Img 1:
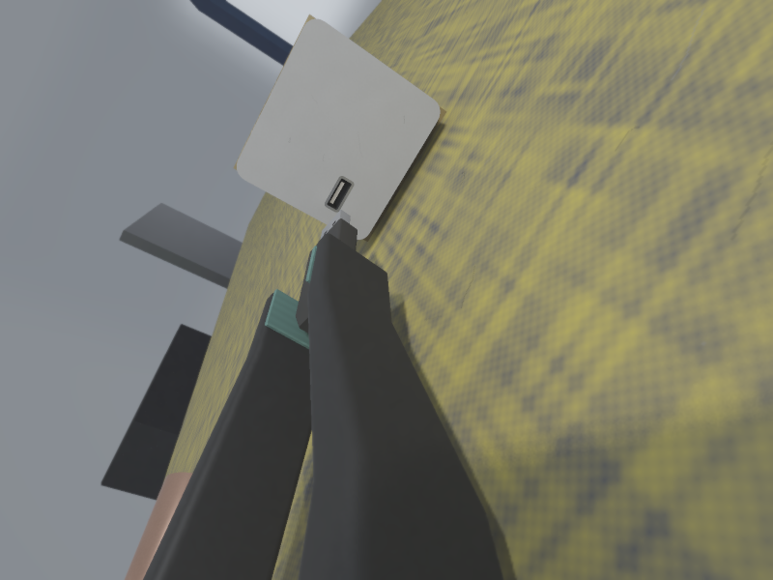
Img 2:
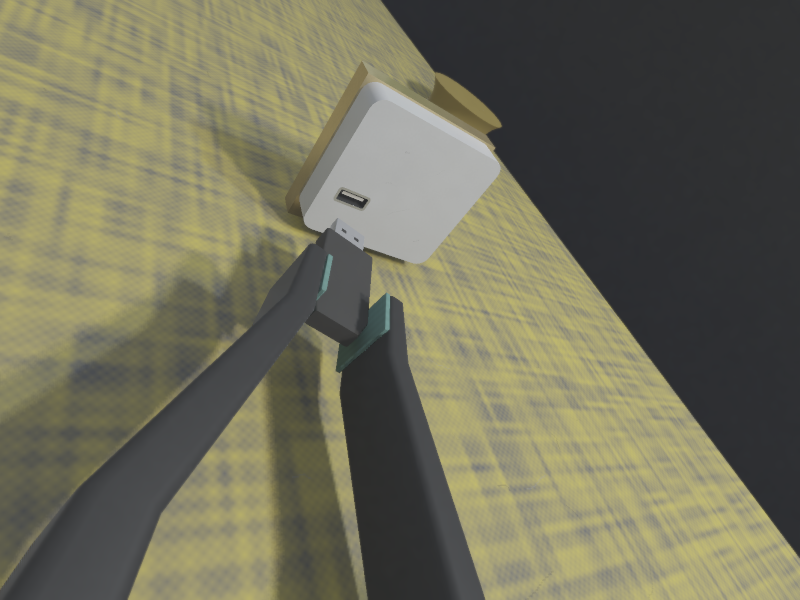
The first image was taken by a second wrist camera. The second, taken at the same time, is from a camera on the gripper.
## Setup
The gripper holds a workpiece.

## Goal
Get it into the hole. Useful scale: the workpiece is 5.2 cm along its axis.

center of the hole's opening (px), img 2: [352, 199]
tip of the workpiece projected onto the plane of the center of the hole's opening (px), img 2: [336, 194]
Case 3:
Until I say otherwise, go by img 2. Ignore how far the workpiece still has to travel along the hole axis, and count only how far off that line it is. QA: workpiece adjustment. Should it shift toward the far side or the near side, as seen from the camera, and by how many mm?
Far side, 4.4 mm
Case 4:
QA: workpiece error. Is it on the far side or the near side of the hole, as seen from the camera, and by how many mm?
Near side, 4.4 mm
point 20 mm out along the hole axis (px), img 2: [363, 231]
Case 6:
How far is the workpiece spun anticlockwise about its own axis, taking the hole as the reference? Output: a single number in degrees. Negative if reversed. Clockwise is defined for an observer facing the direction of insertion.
-7
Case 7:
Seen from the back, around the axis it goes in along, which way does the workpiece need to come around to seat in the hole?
Counterclockwise
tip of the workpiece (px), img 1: [336, 223]
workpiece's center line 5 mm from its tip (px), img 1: [335, 230]
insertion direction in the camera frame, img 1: [-0.17, -0.40, 0.90]
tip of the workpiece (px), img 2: [347, 231]
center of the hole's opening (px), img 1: [339, 194]
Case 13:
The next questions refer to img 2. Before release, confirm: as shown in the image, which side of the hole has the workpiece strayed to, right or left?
Left
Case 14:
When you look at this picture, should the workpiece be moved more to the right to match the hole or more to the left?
right
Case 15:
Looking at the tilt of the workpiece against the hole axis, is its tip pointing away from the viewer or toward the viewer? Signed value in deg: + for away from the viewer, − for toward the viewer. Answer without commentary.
13
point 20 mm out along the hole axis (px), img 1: [343, 205]
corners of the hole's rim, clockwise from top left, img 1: [341, 177], [352, 184], [336, 210], [326, 204]
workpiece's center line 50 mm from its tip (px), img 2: [332, 324]
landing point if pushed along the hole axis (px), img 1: [332, 209]
